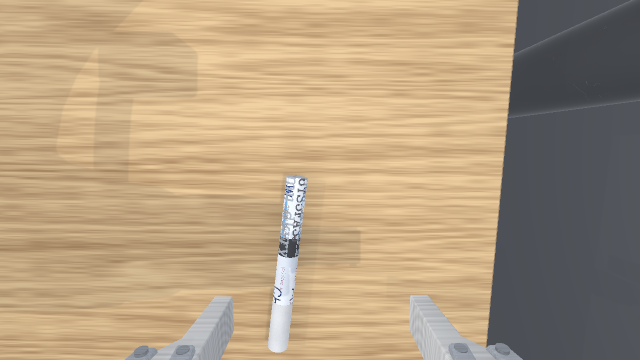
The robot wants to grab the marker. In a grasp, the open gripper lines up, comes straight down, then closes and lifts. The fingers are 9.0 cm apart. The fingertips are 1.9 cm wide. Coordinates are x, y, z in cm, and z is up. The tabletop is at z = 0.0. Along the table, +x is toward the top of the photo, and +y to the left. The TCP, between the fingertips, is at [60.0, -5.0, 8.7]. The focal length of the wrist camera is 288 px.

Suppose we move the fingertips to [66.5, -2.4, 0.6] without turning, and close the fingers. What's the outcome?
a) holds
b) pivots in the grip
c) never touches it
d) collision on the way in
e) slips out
a

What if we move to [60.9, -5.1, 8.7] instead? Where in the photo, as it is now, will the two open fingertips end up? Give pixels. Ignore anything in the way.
[234, 296] and [412, 295]

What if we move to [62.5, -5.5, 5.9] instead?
[253, 247] and [404, 245]
